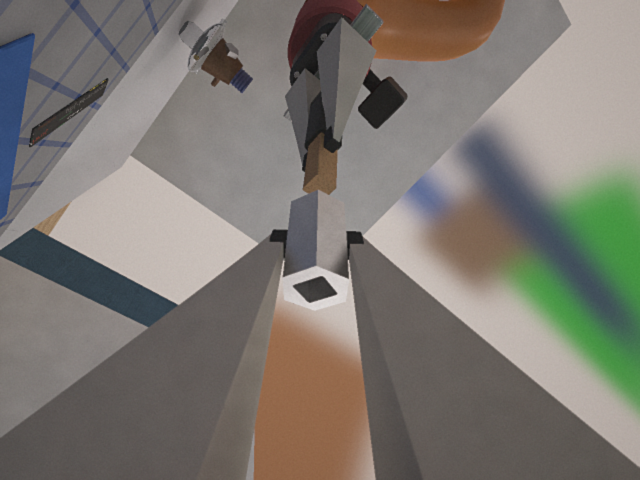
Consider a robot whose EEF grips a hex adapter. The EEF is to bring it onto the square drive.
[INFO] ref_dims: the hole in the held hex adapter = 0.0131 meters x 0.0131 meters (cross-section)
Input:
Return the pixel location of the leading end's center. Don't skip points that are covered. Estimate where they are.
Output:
x=317, y=213
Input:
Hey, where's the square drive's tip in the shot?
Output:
x=319, y=188
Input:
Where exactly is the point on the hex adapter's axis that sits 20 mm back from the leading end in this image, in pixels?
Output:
x=316, y=244
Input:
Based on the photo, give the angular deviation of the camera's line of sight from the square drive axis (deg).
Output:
39.6
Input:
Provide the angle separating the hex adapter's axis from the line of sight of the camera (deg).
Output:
40.6
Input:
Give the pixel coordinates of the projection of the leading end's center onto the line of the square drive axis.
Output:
x=317, y=213
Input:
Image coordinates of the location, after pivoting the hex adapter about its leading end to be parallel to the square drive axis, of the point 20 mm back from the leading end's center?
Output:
x=314, y=245
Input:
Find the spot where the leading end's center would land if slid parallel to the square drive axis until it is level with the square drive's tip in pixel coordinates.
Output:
x=319, y=188
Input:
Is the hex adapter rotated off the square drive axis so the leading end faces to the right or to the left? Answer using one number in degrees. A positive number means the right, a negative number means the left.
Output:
-2.3
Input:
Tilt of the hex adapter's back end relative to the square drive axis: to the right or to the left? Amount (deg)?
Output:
2.3° right
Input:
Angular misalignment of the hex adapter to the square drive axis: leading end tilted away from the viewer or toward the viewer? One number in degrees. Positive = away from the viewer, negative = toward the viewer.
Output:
+3.1
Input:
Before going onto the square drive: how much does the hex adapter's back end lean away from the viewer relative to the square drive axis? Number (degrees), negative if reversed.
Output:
-3.1
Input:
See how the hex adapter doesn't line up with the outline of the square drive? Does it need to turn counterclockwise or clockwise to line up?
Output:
counterclockwise
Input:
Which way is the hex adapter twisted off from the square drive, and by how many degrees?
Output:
Clockwise, 23.9°
